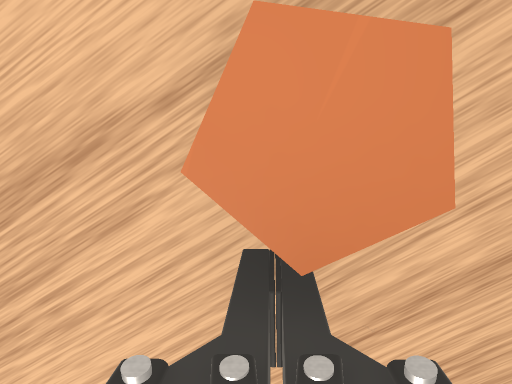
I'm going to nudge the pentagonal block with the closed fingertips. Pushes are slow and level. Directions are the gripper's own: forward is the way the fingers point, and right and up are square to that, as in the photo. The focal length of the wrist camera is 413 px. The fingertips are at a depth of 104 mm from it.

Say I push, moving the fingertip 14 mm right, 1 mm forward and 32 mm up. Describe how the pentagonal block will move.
It slides, and turns counterclockwise by about 20° (seen from above).

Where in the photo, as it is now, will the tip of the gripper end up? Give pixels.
(337, 159)

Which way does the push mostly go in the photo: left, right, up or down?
up

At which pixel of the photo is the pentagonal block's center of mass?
(314, 121)
